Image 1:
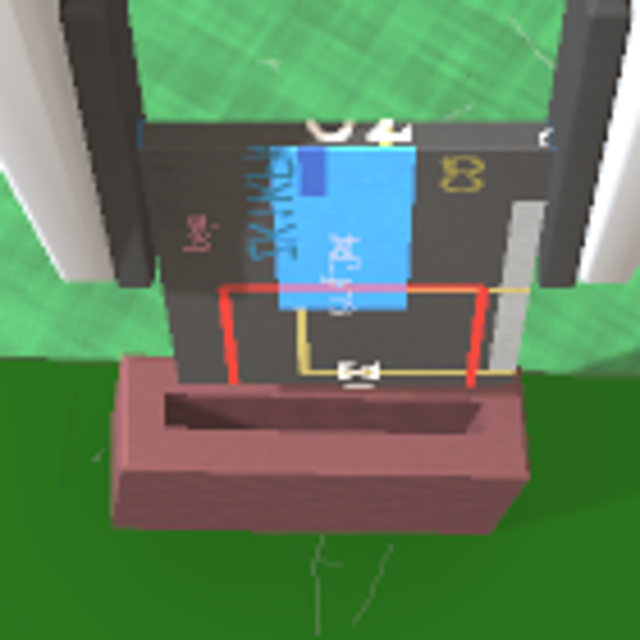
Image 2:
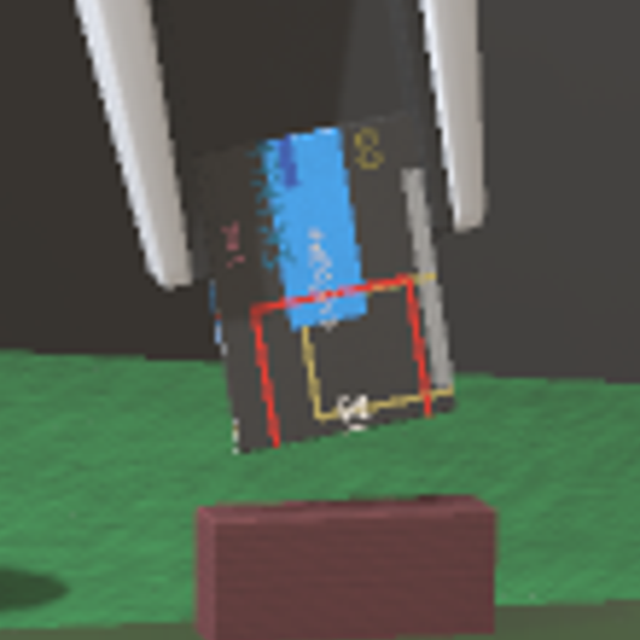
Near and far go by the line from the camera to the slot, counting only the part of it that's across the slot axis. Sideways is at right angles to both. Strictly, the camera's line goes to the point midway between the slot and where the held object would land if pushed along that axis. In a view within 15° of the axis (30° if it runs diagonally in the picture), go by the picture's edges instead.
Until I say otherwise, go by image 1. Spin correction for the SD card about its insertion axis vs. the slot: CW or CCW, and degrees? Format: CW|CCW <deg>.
CCW 3
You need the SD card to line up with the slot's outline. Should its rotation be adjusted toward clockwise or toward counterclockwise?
It should be adjusted toward counterclockwise.
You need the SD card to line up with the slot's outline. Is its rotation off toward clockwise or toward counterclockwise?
It's off toward clockwise.
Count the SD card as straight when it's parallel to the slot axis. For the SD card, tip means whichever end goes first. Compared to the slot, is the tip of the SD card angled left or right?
Right.
